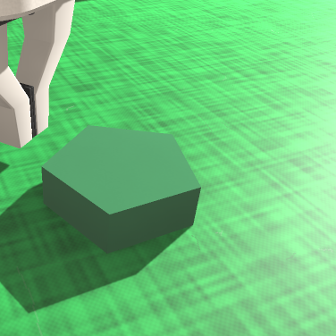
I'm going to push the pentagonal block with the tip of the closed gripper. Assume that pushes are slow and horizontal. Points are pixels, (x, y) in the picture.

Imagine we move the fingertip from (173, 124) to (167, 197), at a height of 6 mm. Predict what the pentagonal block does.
It slides, and turns clockwise by about 50° (seen from above).
